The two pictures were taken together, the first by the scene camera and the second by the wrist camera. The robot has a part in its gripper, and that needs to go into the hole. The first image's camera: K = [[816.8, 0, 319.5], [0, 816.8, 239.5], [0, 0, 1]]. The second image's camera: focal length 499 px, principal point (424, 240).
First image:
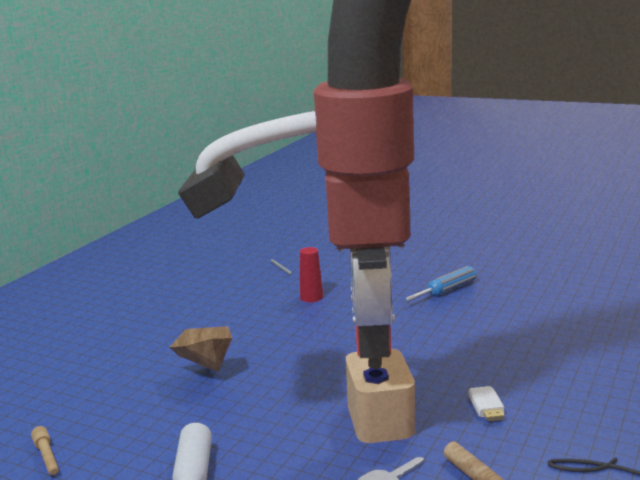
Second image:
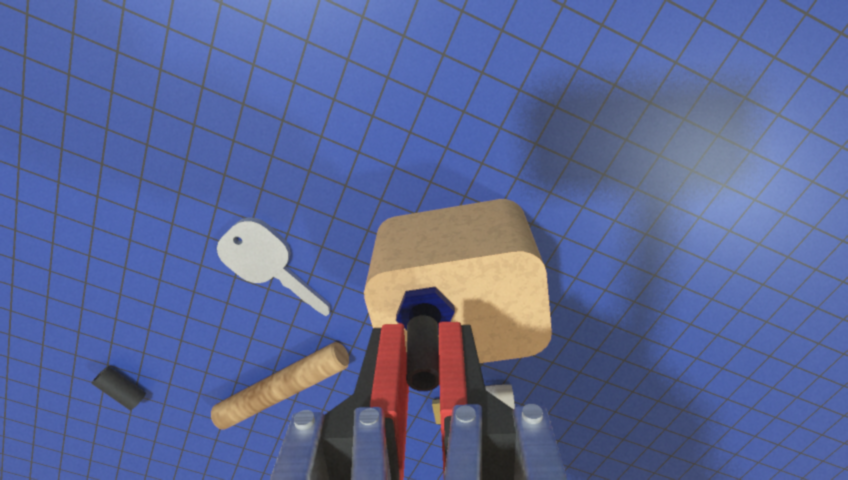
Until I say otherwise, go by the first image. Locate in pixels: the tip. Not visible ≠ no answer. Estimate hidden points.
(374, 365)
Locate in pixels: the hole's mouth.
(375, 373)
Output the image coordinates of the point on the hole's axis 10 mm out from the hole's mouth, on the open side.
(375, 361)
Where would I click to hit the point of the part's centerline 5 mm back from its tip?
(375, 359)
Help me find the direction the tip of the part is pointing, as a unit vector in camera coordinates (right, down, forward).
[-0.04, 0.95, 0.32]
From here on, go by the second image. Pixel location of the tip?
(422, 327)
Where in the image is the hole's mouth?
(425, 316)
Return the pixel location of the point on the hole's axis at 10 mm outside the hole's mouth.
(424, 334)
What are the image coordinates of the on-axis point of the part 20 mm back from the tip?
(423, 373)
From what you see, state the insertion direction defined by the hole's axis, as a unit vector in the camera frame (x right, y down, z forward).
[0.02, -0.47, 0.88]
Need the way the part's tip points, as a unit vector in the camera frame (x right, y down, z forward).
[-0.02, -0.54, 0.84]
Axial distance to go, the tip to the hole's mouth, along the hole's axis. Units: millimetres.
6.8 mm
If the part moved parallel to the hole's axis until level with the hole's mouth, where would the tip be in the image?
(422, 315)
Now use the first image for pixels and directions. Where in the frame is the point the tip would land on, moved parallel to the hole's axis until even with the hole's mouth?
(375, 373)
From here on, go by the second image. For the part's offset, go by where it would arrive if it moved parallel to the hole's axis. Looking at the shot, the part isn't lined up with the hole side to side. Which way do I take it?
Right
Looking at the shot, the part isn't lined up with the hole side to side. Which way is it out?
Left
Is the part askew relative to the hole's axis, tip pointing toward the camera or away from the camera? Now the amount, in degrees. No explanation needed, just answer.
toward, 5°
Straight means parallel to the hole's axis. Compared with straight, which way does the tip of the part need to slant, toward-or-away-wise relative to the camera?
Away from the camera
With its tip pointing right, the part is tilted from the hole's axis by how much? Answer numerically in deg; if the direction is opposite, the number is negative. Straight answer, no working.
-2
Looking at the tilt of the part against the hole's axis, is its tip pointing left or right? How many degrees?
left, 2°
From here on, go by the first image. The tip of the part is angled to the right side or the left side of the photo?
It is angled to the left side.
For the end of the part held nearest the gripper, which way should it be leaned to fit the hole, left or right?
left
